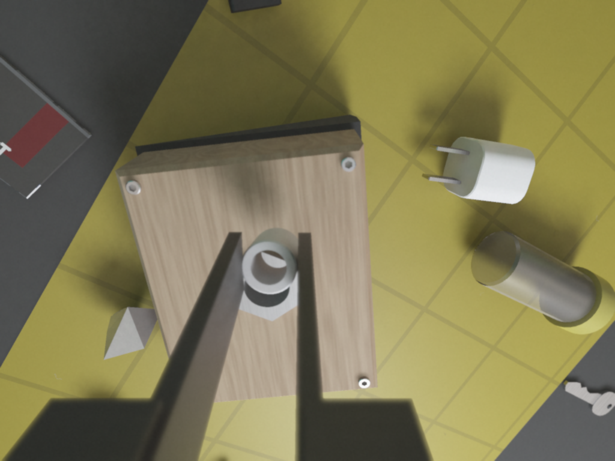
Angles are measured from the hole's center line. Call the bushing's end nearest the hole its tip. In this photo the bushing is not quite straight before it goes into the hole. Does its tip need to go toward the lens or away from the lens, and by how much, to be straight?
Toward the lens, 9°
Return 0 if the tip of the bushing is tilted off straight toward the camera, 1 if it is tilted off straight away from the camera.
1
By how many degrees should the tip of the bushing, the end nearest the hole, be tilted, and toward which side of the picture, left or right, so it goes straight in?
7° to the left
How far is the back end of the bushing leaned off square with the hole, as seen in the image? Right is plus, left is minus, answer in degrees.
-7°
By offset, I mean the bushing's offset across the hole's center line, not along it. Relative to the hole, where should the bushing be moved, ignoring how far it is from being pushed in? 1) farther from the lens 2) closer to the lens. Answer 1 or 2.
1
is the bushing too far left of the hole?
no
